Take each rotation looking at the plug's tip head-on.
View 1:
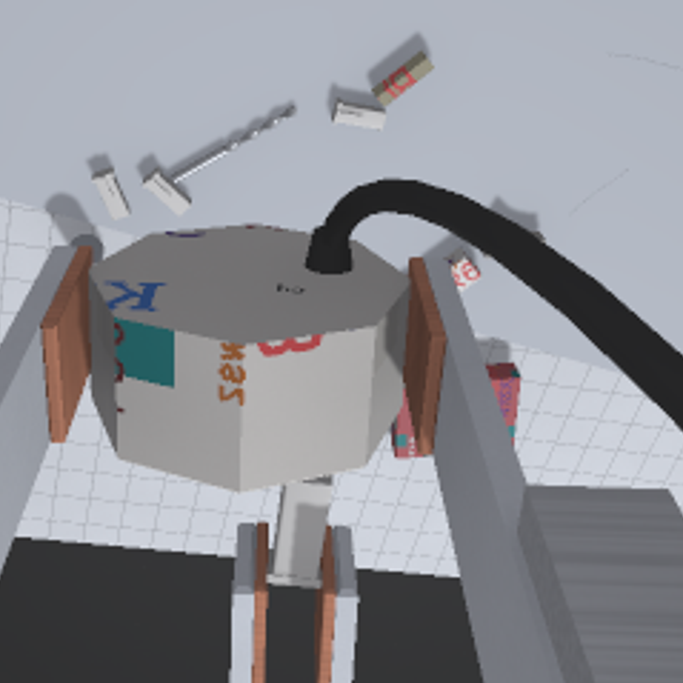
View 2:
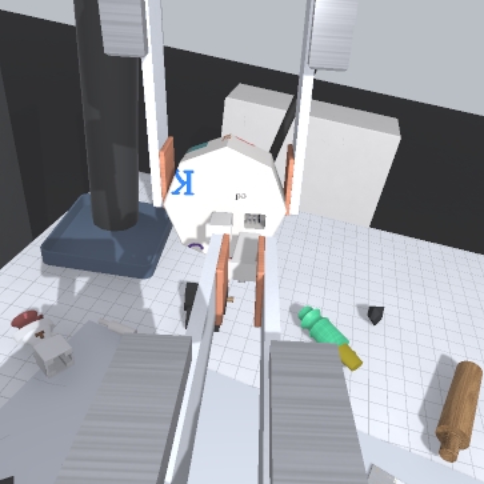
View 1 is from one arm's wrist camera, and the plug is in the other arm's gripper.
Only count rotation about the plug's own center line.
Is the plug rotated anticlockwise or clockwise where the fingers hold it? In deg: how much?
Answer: 0°
